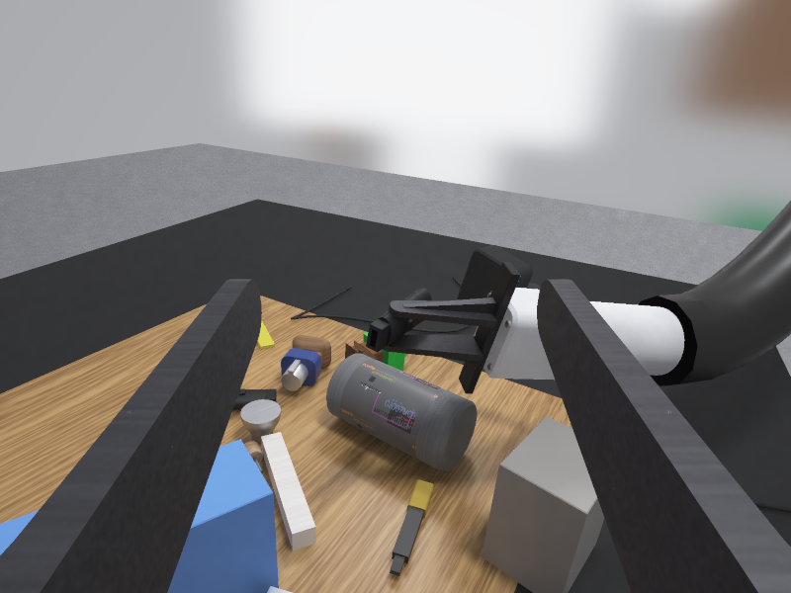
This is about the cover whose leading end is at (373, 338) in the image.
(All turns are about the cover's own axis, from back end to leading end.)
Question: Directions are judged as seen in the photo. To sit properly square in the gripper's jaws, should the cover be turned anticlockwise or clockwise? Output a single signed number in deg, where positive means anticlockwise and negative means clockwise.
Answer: -4
